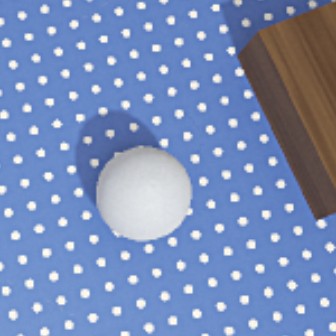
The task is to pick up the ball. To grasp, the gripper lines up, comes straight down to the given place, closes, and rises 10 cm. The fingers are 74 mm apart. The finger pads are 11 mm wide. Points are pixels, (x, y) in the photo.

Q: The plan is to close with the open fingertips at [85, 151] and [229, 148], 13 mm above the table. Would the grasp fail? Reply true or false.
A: true
